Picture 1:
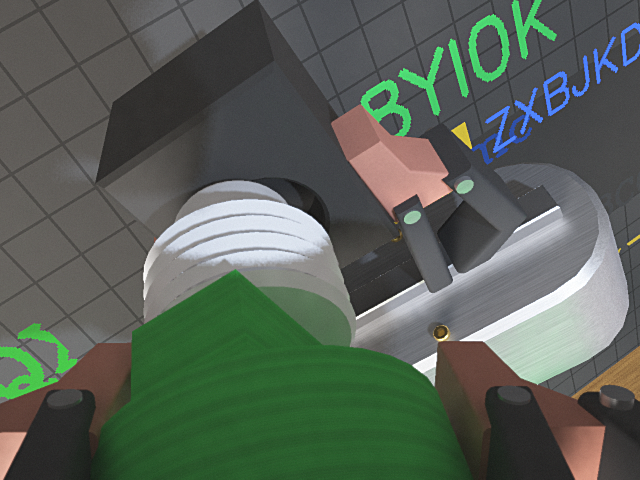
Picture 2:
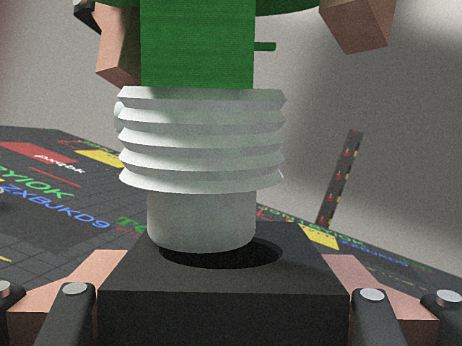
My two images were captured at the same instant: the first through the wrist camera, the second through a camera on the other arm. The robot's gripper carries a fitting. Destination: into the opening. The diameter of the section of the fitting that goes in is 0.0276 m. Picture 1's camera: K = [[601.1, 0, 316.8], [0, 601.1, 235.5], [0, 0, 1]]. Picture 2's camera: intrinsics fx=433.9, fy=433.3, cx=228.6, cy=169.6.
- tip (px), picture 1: (234,225)
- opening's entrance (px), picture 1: (269,229)
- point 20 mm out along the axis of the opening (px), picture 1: (278,286)
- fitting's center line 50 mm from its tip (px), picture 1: (265,414)
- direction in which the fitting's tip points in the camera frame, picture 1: [-0.21, -0.67, 0.72]
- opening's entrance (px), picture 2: (221,249)
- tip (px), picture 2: (201,234)
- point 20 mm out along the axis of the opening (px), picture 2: (222,166)
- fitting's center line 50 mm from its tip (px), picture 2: (203,32)
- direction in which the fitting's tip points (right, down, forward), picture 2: [-0.02, 0.98, 0.19]
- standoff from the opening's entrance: 2 mm
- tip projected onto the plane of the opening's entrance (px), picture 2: (201,240)
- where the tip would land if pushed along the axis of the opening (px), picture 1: (233,221)

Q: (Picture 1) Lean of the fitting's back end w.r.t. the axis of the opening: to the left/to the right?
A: right

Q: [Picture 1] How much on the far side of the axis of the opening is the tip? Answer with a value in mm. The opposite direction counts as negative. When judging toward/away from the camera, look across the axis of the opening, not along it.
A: -4

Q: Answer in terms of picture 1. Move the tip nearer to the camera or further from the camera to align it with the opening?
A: further

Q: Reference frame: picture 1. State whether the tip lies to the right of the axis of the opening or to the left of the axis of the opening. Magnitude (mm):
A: left, 8 mm

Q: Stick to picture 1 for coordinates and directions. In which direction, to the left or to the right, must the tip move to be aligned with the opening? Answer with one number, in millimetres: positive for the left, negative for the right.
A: -8

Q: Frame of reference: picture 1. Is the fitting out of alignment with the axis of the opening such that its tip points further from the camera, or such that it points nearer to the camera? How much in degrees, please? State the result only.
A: nearer, 4 degrees

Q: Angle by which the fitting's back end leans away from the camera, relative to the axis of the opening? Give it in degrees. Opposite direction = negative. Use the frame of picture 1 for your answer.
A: +4
